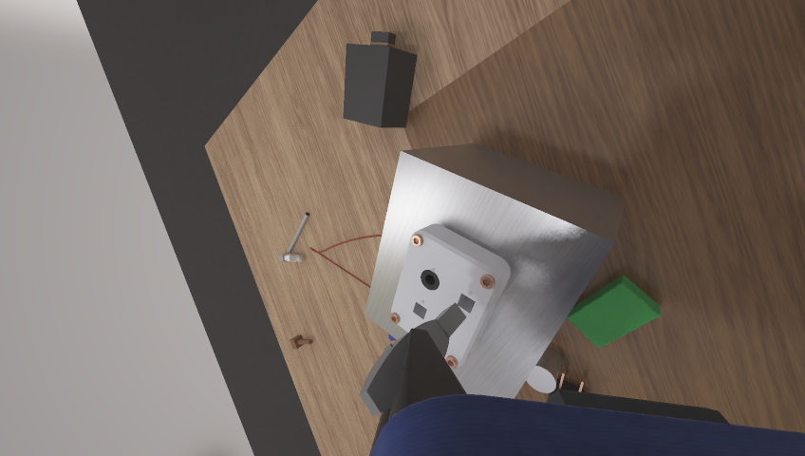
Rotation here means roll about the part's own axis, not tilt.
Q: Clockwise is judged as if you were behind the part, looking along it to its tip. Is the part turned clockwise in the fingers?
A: yes
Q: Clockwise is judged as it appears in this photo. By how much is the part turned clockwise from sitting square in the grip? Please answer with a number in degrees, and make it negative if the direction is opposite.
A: 22
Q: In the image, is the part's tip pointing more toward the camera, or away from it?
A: away
